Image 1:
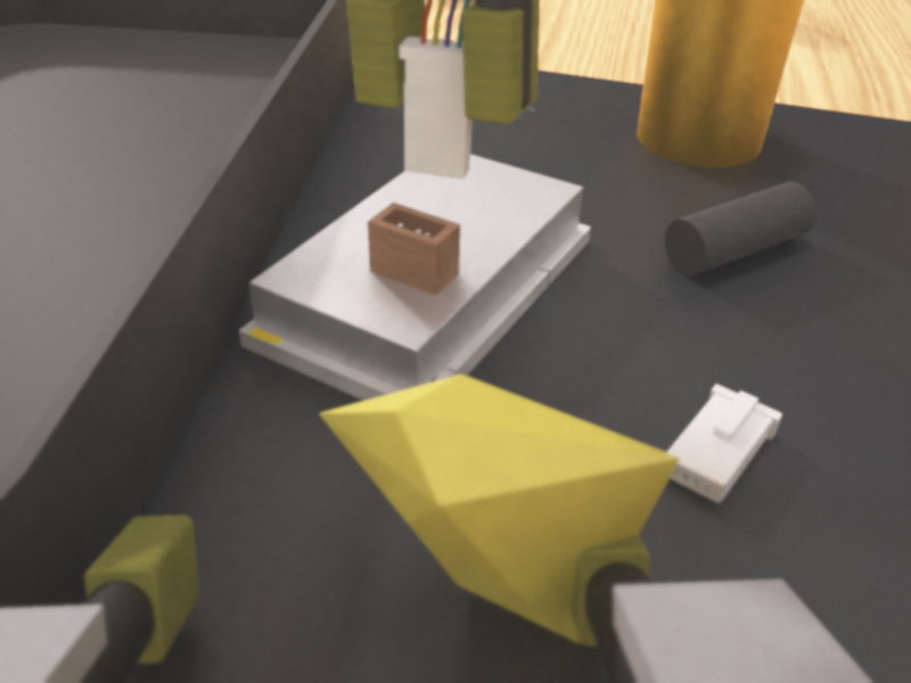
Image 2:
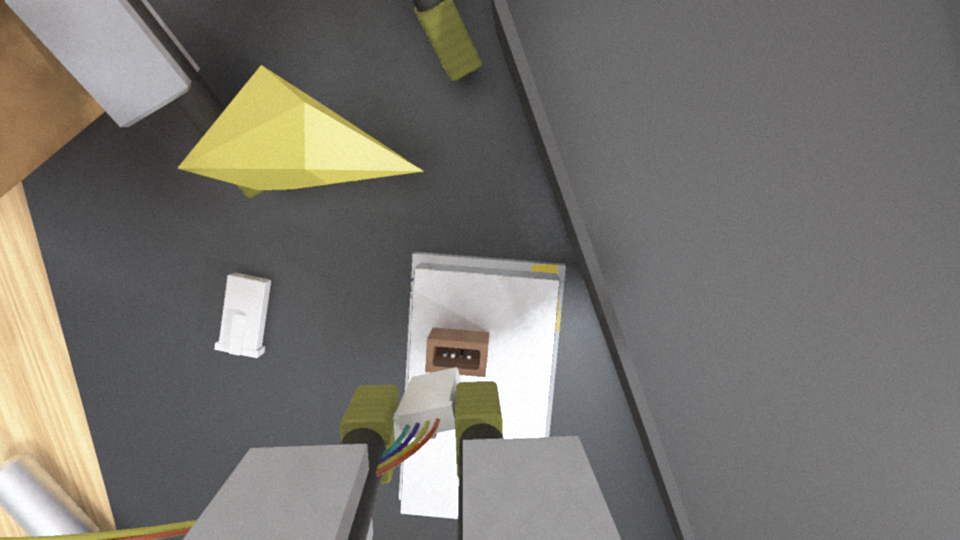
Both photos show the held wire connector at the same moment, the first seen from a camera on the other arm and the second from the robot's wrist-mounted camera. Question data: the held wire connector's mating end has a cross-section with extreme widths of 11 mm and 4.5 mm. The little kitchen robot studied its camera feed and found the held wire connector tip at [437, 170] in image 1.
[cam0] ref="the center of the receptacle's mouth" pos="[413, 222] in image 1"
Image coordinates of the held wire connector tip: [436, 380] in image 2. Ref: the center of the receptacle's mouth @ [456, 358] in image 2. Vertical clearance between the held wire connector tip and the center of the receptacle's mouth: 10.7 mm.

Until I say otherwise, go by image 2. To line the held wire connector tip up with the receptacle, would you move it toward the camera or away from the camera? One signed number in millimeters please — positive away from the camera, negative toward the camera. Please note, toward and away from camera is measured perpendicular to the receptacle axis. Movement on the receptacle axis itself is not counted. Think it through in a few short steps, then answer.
Image 2: tip at [436, 380], receptacle at [456, 358]
Image 1: tip at [437, 170], receptacle at [413, 222]
Let g be the gap along the axis, d the offset away from image 2's camera, and s the offset to the right in image 2
s ≈ -2.9 mm
In image 2 it looks 6.1 mm out along the axis: 0.31 g + 0.95 d + 0.03 s = 6.1
In image 1 it looks 9.2 mm out along the axis: 0.86 g + 0.35 d + 0.37 s = 9.2
Solving: g = 10.7 mm, d = 3.0 mm
So: -3.0
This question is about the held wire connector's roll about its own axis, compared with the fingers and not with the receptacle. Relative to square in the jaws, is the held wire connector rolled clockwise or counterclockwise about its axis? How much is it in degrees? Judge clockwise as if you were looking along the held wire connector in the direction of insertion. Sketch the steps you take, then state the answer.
Across its tip, its midline runs from [413, 385] to [459, 375]
Square in the fingers, that would run from [412, 380] to [460, 380]
So it's rolled about 12° counterclockwise
So: Counterclockwise, 12°
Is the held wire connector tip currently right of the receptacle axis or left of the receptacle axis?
Left
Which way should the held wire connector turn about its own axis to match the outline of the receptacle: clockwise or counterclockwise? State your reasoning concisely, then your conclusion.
Across its tip, its midline runs from [413, 385] to [459, 375]
Matched to the receptacle, that would run from [412, 378] to [460, 382]
So it's rolled about 18° counterclockwise
So: Clockwise
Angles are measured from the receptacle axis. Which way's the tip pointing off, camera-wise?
Toward the camera.
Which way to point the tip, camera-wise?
Away from the camera.
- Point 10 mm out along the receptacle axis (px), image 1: [413, 174]
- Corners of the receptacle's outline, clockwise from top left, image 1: [380, 219], [395, 208], [448, 225], [433, 238]
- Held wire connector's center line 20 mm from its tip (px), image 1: [440, 59]
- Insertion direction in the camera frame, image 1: [-0.02, 0.78, 0.62]
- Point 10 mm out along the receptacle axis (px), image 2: [452, 371]
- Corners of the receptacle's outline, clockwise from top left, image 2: [433, 345], [480, 349], [479, 370], [432, 366]
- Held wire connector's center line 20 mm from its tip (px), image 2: [424, 418]
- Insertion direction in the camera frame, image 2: [0.05, -0.15, 0.99]
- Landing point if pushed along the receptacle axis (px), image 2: [441, 366]
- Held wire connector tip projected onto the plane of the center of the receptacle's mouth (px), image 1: [436, 222]
